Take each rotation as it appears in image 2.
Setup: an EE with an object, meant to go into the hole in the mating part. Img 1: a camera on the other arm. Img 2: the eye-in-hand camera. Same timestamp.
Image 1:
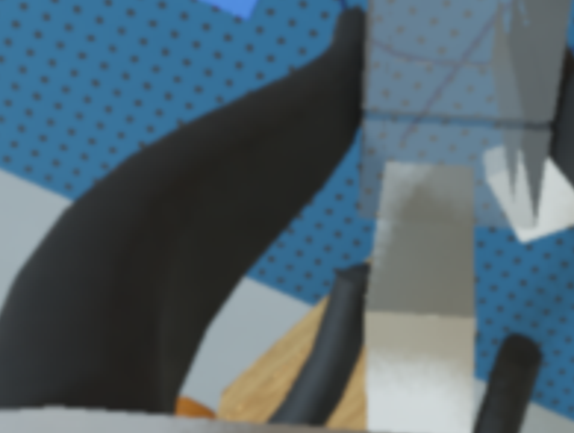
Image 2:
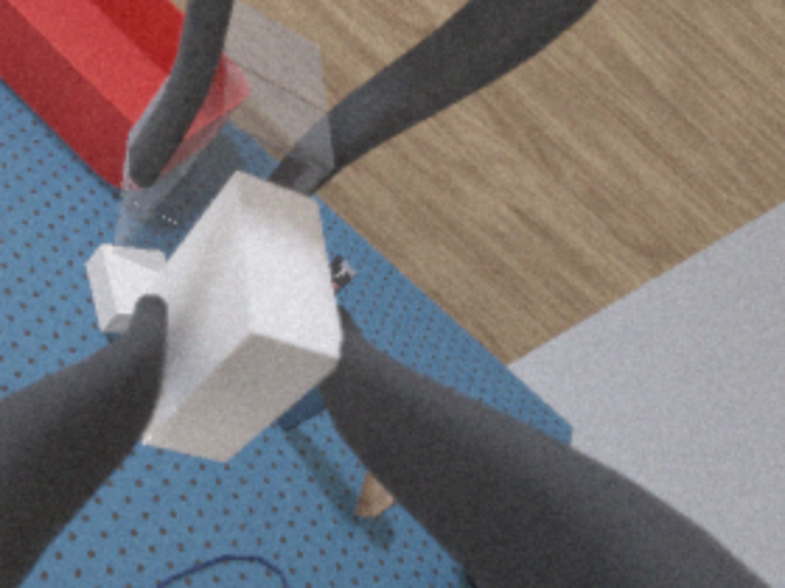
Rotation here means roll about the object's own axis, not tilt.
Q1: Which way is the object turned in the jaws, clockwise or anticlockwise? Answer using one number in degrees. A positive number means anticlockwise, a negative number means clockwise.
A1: -25
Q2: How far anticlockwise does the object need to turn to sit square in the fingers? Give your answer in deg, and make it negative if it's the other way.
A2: 25
